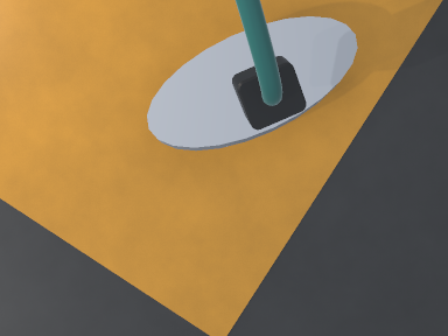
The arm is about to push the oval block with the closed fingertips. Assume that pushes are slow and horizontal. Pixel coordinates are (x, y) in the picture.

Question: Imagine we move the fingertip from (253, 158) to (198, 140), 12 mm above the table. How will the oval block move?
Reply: It slides, and turns clockwise by about 10° (seen from above).
